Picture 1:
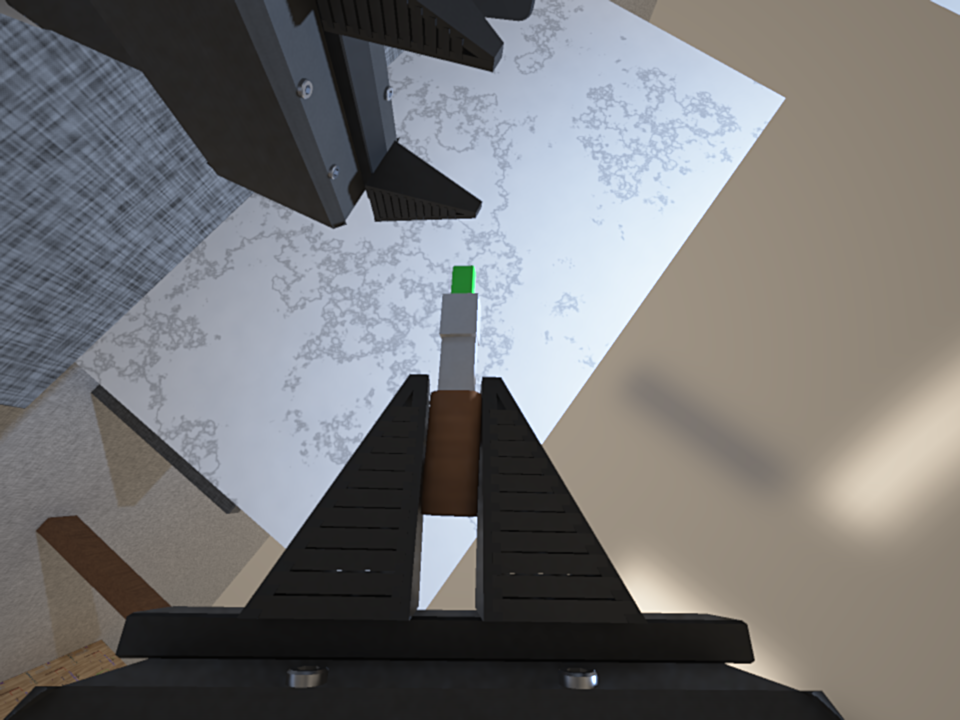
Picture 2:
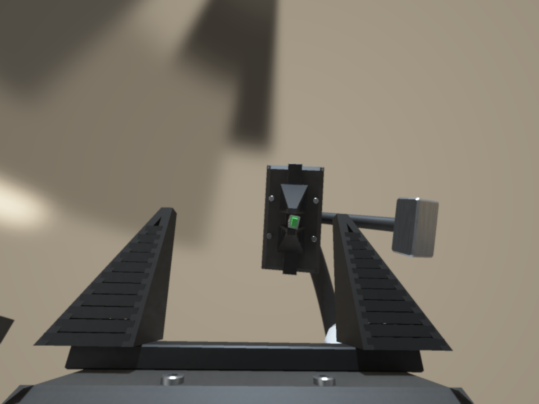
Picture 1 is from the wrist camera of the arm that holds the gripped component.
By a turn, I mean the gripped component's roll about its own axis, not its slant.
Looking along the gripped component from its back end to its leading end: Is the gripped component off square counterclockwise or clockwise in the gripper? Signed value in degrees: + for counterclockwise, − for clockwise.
9
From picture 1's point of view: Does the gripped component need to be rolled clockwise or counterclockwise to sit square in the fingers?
Clockwise
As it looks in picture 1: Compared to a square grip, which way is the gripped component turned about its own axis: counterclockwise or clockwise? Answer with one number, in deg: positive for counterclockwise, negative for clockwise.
9
